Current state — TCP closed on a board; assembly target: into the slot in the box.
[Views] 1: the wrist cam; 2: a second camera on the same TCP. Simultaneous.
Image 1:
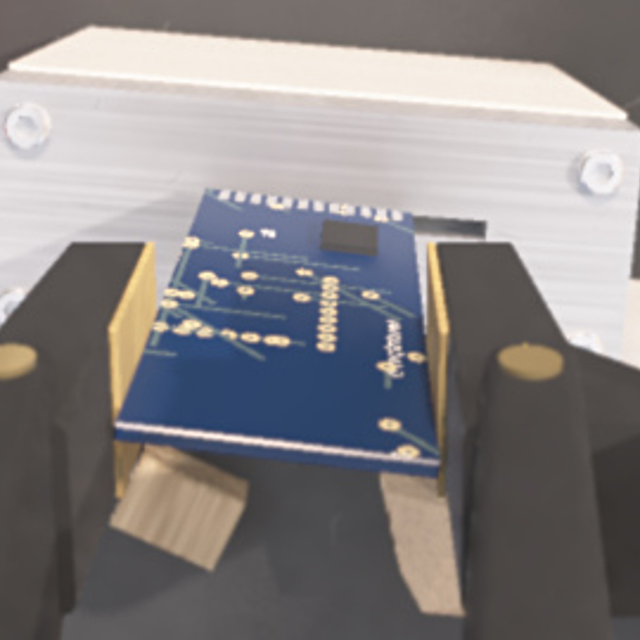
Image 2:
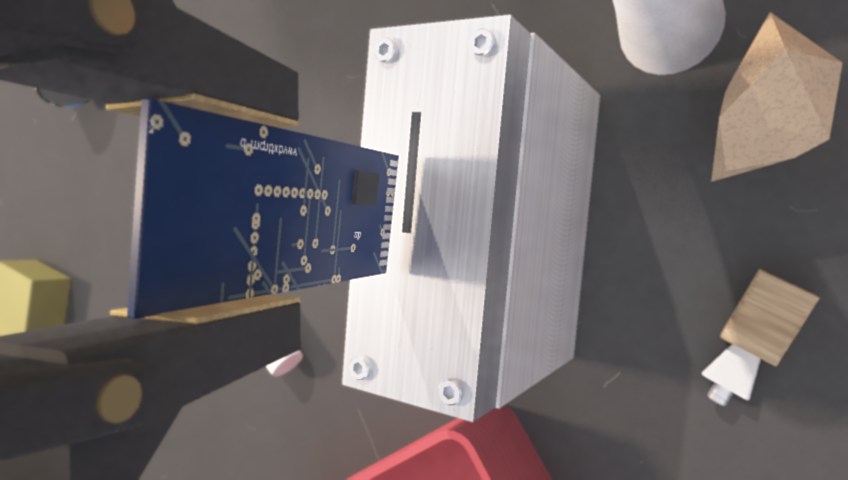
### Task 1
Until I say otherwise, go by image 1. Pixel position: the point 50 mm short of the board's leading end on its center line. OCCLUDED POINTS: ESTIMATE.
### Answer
(286, 372)
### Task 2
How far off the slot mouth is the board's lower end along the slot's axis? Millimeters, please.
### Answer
3.9 mm
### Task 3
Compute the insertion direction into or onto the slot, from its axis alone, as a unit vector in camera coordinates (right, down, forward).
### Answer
[-0.01, -0.11, 0.99]
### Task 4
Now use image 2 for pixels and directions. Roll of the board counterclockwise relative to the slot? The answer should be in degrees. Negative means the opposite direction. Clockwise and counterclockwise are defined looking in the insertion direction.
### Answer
-2
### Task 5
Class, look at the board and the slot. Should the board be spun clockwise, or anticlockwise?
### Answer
anticlockwise
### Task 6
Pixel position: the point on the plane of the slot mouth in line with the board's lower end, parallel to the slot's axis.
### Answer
(399, 215)
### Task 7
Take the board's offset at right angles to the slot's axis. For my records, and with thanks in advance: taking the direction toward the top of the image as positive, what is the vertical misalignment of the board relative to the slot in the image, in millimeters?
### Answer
-10.0 mm
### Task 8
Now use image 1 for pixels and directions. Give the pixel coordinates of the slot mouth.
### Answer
(382, 222)
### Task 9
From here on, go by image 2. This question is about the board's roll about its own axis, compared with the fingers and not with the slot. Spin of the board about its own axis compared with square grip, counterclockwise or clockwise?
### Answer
clockwise
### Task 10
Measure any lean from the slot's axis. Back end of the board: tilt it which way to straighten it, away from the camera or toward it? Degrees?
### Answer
Away from the camera, 6°
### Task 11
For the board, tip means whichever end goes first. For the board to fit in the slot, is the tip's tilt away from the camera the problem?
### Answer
Yes
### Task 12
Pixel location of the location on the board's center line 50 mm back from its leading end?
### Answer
(228, 211)
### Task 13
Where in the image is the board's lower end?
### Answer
(390, 214)
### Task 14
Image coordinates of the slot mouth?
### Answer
(411, 172)
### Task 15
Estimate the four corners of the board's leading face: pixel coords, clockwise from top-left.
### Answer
(393, 154), (399, 155), (386, 273), (380, 272)
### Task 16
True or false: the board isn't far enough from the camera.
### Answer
False
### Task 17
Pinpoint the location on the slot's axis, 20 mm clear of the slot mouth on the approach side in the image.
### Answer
(358, 162)
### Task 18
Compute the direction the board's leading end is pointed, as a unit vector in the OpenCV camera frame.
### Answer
[0.41, -0.03, 0.91]
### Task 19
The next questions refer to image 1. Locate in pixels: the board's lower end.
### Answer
(308, 205)
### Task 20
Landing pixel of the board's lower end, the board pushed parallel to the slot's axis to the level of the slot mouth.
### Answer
(308, 199)
